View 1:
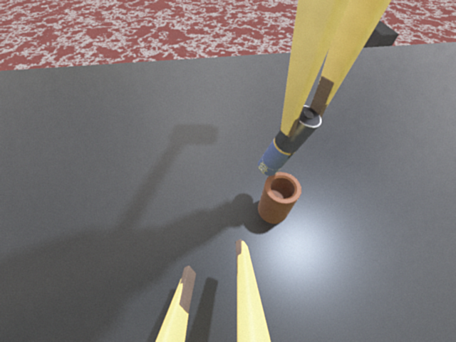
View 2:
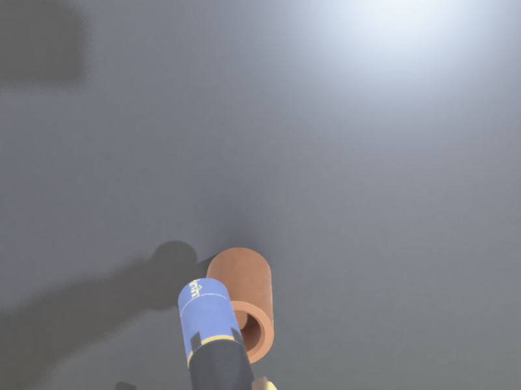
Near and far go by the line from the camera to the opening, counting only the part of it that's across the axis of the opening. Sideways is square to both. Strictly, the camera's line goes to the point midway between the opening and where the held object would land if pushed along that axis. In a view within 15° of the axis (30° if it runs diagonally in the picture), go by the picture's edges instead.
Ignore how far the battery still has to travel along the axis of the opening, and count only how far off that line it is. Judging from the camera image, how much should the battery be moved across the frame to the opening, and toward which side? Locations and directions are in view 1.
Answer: 19.9 mm toward the right

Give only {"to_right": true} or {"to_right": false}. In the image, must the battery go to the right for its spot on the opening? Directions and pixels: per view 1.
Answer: {"to_right": true}

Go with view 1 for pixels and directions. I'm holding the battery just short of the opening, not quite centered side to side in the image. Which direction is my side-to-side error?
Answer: Leftward.

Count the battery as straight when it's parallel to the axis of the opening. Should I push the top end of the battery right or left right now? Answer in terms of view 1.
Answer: Left

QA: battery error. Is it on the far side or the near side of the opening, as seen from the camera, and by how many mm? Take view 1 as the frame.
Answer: Far side, 14.0 mm

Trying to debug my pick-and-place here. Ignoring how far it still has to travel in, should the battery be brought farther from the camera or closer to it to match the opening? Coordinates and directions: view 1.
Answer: Closer
